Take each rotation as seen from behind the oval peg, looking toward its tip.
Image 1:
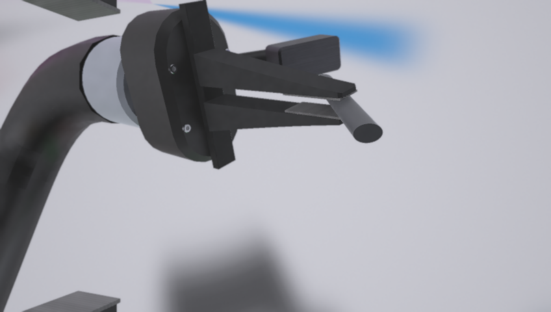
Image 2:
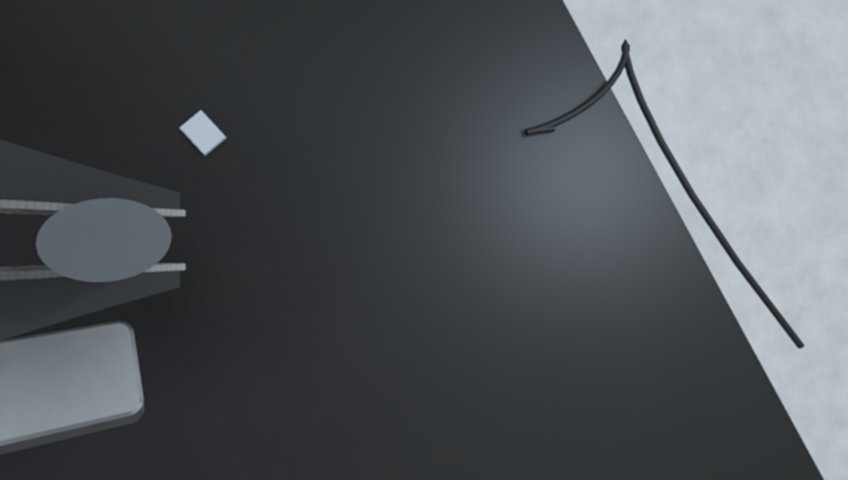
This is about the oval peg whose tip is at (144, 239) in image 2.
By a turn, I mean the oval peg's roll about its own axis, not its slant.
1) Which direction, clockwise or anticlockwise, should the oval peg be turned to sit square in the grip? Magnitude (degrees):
Clockwise, 6°
